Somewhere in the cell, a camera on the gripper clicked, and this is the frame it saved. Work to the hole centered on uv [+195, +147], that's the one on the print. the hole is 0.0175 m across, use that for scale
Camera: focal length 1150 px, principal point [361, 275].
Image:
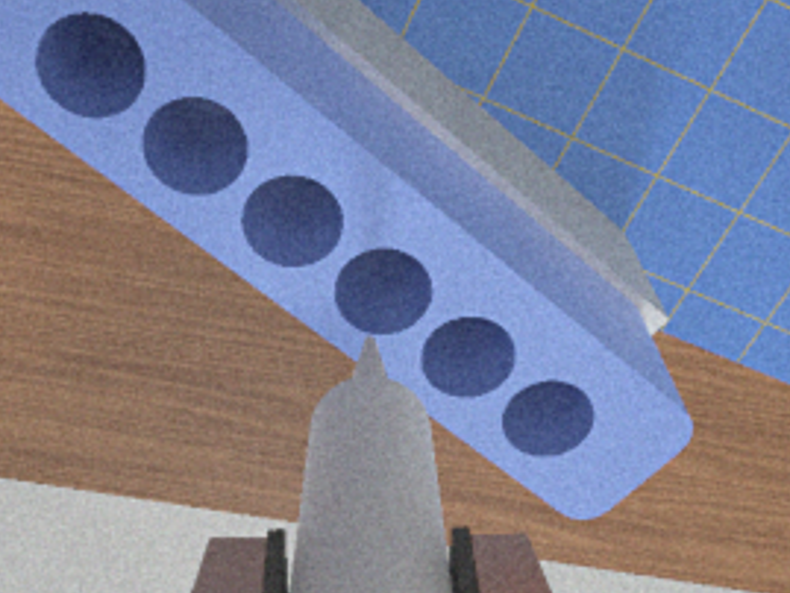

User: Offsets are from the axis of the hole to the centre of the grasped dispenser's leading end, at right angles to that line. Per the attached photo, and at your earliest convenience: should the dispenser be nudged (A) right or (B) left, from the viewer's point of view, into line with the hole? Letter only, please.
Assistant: B
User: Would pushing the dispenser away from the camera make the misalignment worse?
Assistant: Yes
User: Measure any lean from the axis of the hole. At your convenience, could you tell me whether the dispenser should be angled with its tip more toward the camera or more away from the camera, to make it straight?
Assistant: Toward
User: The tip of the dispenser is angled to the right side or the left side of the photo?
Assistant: It is angled to the right side.
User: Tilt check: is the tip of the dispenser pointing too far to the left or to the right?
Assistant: right
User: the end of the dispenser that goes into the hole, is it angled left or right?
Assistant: right
